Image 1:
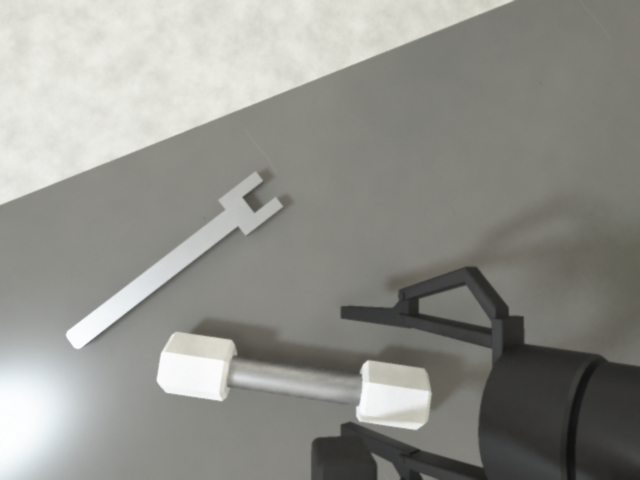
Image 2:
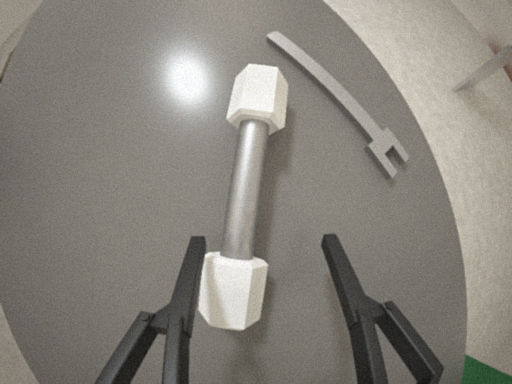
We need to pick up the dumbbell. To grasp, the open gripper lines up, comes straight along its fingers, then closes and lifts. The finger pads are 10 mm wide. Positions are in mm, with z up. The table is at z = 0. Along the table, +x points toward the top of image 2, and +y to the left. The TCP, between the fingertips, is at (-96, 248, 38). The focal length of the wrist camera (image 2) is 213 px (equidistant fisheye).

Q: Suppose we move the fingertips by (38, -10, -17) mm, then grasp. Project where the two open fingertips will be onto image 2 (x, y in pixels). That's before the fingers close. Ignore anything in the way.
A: (225, 186) and (325, 186)

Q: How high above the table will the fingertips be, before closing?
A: 21 mm

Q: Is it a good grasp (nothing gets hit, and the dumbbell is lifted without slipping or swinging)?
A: Yes.

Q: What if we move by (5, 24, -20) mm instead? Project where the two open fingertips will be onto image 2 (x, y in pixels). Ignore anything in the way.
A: (180, 231) and (281, 231)

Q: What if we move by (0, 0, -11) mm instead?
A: (209, 240) and (316, 238)

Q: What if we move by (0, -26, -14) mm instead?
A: (246, 241) and (347, 236)

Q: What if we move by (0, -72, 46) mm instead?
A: (350, 248) and (449, 233)

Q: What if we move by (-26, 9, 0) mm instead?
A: (192, 280) and (308, 279)

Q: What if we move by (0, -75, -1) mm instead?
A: (321, 240) and (407, 232)
